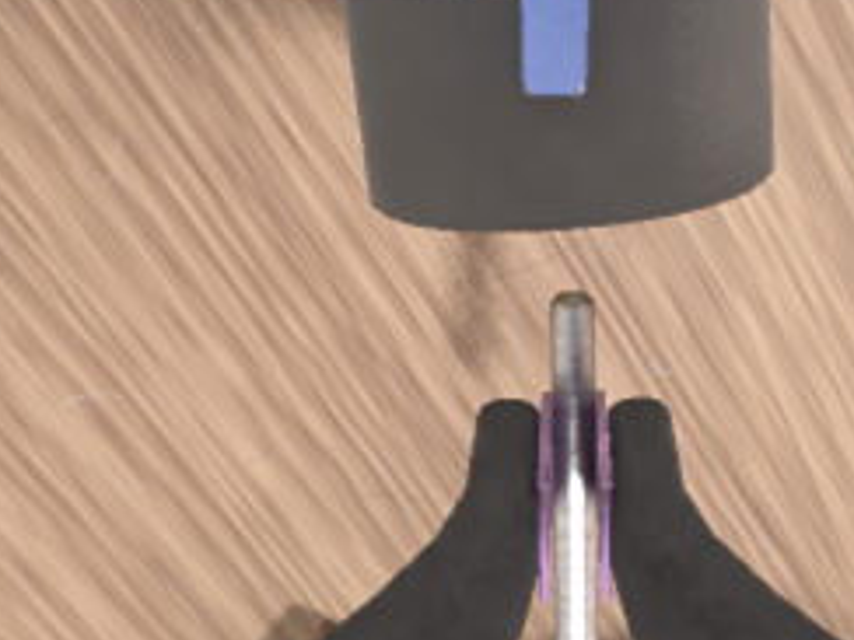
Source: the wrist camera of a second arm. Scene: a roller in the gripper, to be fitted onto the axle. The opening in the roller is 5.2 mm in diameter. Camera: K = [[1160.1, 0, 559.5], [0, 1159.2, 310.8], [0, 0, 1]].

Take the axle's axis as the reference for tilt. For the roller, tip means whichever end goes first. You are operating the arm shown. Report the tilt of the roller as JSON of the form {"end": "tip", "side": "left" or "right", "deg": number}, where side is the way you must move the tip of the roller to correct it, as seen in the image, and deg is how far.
{"end": "tip", "side": "left", "deg": 4.1}

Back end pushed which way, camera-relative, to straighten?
Away from the camera.

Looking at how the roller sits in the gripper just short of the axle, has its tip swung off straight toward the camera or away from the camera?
Its tip has swung 3.2° away from the camera.
